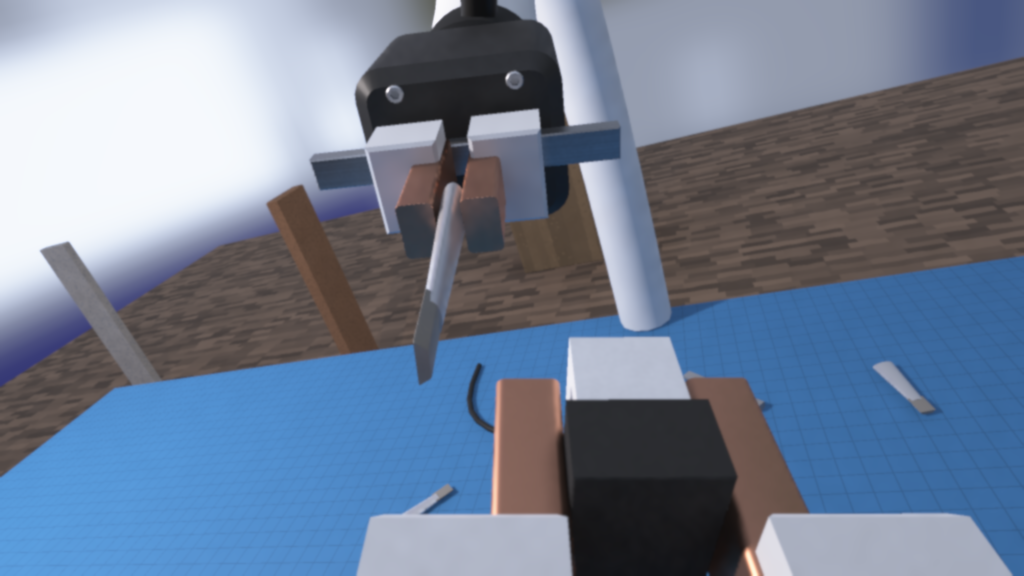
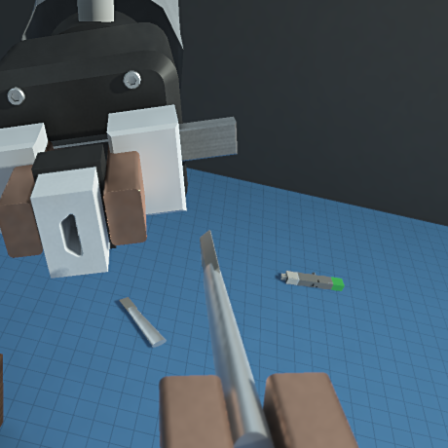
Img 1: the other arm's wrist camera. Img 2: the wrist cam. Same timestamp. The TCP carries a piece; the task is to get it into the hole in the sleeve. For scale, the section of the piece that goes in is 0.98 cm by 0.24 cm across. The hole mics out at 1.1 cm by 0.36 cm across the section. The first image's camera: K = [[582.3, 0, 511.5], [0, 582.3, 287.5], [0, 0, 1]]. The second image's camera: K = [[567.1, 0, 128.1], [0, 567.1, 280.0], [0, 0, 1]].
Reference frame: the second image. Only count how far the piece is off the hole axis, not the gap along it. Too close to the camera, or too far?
Too close.

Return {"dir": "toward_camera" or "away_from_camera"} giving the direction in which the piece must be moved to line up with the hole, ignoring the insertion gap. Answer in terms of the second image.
{"dir": "away_from_camera"}

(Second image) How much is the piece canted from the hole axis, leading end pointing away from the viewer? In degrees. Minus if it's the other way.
0
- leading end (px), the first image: (422, 364)
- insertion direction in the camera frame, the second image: [0.00, -0.55, 0.84]
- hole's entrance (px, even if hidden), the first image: (612, 392)

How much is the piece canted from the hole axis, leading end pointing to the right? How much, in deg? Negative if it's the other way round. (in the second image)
0
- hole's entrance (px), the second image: (70, 236)
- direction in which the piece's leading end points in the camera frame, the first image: [-0.01, 0.56, -0.83]
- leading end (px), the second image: (206, 249)
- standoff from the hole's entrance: 9.2 mm
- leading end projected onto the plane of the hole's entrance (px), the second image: (201, 229)
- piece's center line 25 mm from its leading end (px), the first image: (440, 281)
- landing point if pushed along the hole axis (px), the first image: (414, 404)
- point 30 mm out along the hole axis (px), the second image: (56, 314)
